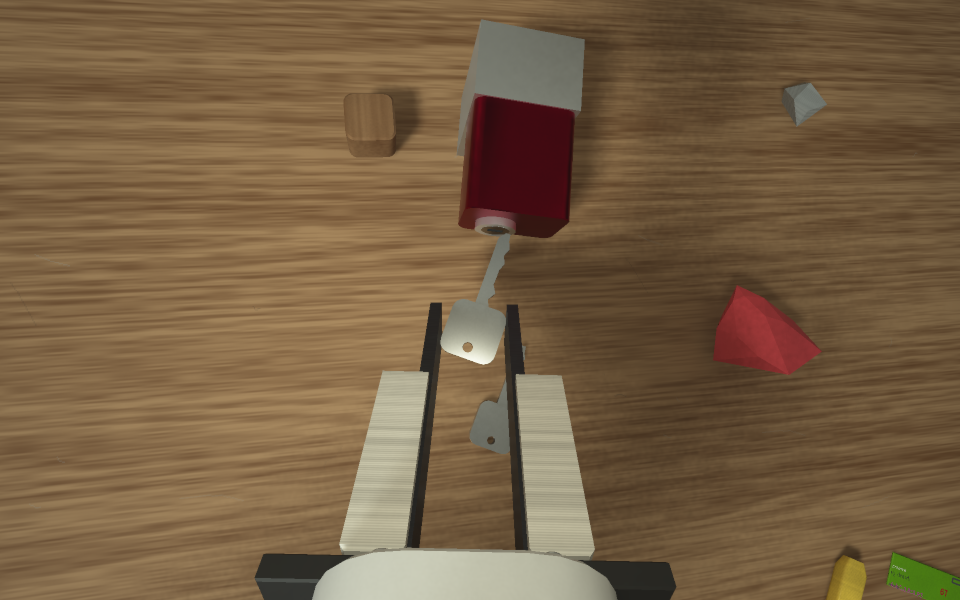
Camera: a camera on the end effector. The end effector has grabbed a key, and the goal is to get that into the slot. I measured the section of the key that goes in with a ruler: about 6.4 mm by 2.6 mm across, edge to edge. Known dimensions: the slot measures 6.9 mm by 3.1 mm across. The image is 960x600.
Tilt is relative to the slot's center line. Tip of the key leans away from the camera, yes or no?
Yes
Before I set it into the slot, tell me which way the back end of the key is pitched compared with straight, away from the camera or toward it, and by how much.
Toward the camera by 4°
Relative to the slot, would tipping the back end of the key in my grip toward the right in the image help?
Yes
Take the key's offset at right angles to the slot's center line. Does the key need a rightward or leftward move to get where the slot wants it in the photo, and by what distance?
Leftward, 5.6 mm
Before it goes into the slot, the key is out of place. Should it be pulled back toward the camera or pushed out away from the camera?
Pushed out
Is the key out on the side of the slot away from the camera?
No
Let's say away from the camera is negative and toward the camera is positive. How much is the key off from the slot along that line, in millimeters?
+10.7 mm
